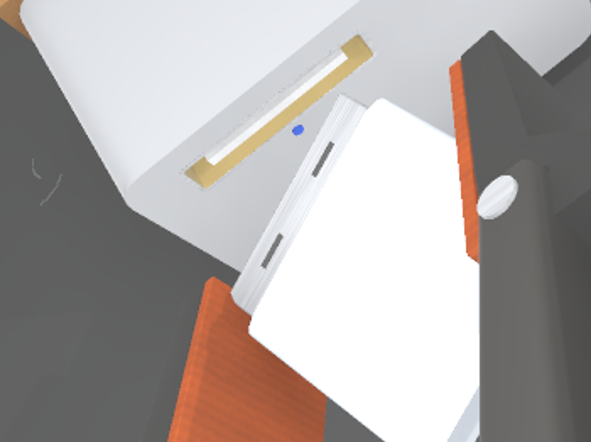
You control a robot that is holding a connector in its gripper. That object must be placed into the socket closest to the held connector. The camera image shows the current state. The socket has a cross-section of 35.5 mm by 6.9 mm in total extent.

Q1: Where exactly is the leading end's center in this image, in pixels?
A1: (295, 199)
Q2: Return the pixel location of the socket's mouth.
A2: (280, 112)
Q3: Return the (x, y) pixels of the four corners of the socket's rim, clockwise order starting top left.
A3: (182, 173), (358, 32), (374, 54), (205, 189)
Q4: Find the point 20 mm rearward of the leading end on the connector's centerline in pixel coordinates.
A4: (392, 264)
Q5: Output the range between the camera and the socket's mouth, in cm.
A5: 15.0 cm
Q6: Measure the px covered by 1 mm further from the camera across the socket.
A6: 3.9
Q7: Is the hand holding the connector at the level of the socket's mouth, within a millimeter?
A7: no
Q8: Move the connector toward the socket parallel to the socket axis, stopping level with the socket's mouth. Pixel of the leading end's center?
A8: (244, 126)
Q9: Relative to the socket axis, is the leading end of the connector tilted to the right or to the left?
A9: left
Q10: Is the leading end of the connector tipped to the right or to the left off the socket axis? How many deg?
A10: 17.5° left
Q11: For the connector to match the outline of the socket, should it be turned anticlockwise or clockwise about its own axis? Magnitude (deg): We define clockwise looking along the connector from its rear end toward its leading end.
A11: 12.9° clockwise
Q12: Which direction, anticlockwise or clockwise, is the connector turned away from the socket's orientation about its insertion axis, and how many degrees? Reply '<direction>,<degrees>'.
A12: anticlockwise,12.9
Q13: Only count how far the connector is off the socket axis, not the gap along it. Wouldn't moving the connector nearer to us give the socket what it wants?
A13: No
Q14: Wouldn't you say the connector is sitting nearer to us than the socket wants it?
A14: Yes
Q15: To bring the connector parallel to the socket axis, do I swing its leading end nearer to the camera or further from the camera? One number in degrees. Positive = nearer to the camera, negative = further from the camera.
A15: 4.0
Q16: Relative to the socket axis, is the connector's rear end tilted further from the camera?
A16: no
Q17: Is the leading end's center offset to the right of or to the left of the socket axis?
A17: left
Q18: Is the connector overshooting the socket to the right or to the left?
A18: left
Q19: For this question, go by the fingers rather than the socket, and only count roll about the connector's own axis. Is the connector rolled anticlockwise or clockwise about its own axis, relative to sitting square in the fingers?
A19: clockwise
